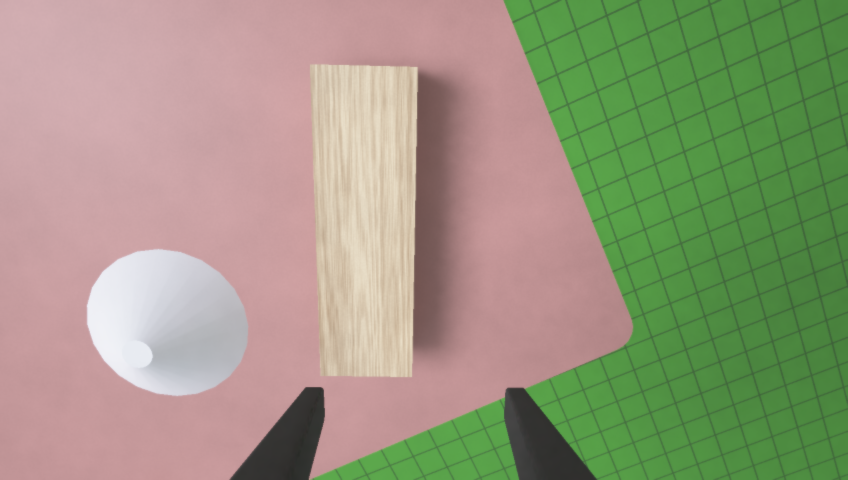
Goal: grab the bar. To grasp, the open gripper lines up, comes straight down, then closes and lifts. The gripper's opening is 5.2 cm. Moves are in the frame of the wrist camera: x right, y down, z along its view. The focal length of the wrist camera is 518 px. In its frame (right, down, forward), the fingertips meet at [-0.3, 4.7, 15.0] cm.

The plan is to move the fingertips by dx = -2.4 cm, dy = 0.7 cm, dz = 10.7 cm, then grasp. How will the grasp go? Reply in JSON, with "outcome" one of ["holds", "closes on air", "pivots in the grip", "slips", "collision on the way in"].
{"outcome": "holds"}

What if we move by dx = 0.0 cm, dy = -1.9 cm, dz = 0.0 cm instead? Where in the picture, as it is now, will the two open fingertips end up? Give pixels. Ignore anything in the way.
[324, 336] and [504, 337]

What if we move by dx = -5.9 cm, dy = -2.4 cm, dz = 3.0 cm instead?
[172, 306] and [322, 307]

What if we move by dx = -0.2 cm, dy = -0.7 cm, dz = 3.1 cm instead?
[336, 355] and [485, 356]

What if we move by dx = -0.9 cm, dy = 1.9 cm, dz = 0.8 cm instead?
[298, 458] and [469, 458]

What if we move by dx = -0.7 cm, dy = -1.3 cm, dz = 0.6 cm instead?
[303, 353] and [476, 354]

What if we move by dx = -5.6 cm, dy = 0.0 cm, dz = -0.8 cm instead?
[114, 411] and [305, 411]
